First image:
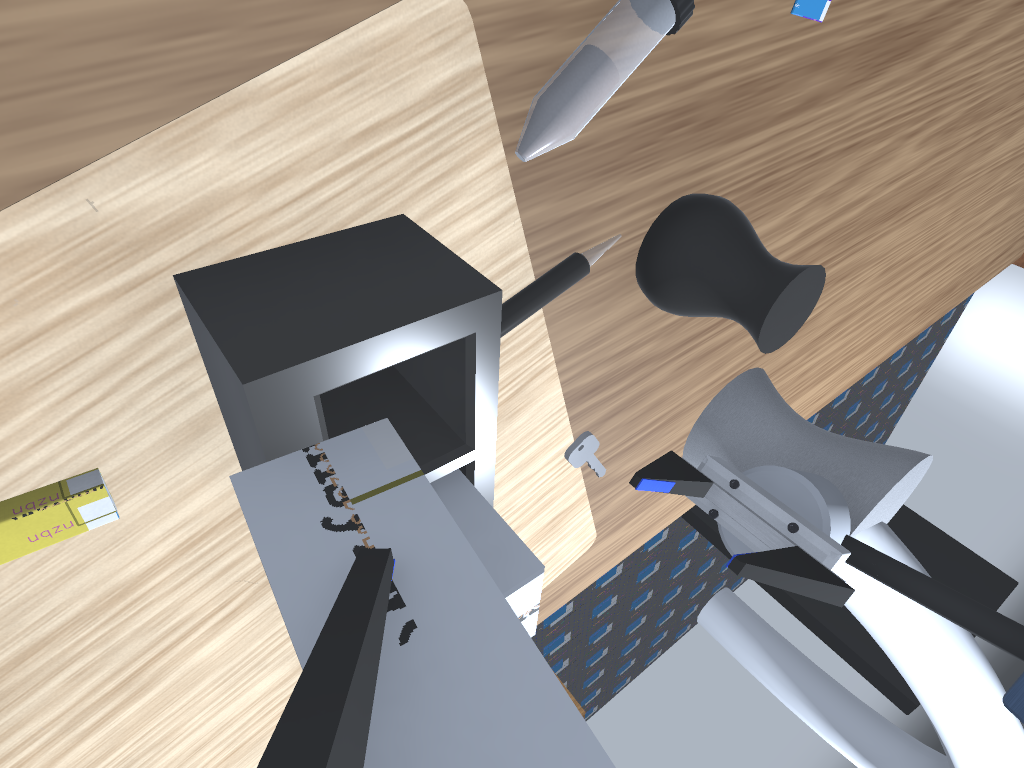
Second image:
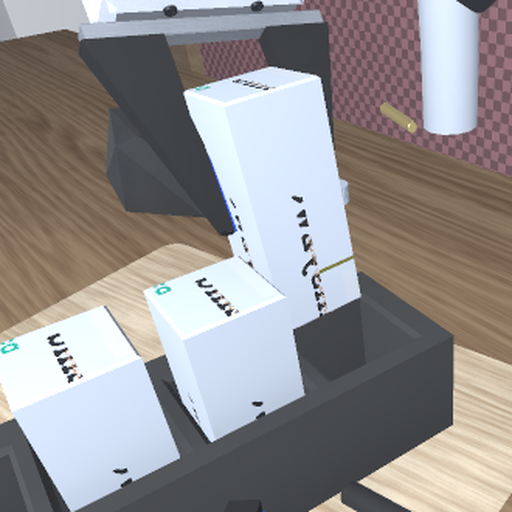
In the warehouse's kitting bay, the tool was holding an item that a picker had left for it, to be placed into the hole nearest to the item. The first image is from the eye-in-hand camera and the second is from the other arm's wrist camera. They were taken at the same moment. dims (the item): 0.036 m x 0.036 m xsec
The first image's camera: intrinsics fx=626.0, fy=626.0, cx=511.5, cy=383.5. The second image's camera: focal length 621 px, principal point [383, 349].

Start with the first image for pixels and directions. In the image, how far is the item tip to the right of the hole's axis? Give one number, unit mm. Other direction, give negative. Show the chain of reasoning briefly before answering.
Tip at [322, 492], hole at [406, 427]
Gap along the axis ≈ 4.3 mm
Pushed straight in, it lands at [314, 480]
Its miss has a component of 105.4 px to the left
Scale that way ≈ 4.04 px/mm
Offset = 105.4 / 4.04 = 26.1 mm
Answer: -26.1
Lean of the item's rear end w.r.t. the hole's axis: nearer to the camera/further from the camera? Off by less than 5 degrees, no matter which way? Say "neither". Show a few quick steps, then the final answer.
Tip at [322, 492]
50 mm back along its center line: [411, 671]
If it were straight, that would be at [429, 655]
The difference has a component of 1.2 px further from the camera
At about 2.09 px/mm, that's 1.2 / 2.09 = 0.6 mm
Its rear end leans asin(0.6 / 50) = 1° that way, so its tip points nearer to the camera
Answer: neither
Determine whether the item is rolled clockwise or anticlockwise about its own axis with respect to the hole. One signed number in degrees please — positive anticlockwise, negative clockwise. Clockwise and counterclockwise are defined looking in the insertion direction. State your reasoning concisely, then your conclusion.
Across its tip, its midline runs from [250, 520] to [387, 465]
Matched to the hole, that would run from [250, 520] to [387, 465]
So it's rolled about 0°
Answer: 0
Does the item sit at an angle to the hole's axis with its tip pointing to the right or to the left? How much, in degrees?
5 degrees right
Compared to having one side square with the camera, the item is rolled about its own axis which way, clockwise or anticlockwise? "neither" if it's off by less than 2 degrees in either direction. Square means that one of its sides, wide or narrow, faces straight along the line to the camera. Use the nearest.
clockwise
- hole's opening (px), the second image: [346, 332]
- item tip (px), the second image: [303, 300]
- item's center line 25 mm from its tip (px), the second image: [290, 248]
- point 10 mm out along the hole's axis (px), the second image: [343, 312]
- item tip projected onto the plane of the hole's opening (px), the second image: [305, 308]
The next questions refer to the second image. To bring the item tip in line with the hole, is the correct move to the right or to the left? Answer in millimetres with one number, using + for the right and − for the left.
15.6
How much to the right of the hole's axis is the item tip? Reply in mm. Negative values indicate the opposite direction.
-15.6
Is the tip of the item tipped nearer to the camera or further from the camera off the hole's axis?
nearer
